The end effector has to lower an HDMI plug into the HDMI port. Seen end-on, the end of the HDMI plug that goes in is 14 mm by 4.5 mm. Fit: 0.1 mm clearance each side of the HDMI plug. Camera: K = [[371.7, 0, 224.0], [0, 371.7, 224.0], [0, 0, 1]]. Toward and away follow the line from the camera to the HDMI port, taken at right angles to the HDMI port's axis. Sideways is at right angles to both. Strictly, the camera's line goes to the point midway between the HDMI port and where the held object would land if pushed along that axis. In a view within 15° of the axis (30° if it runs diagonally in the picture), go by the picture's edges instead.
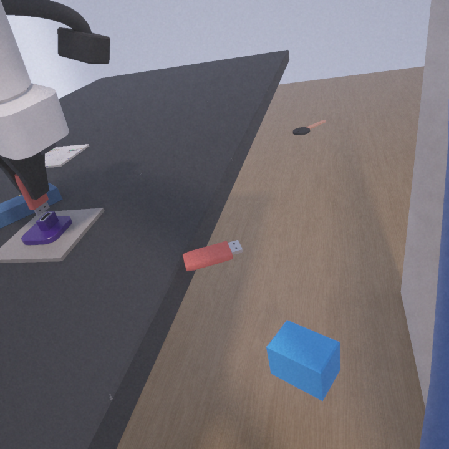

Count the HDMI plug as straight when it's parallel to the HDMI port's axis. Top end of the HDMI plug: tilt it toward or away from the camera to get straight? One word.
away

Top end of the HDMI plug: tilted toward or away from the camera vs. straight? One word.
toward
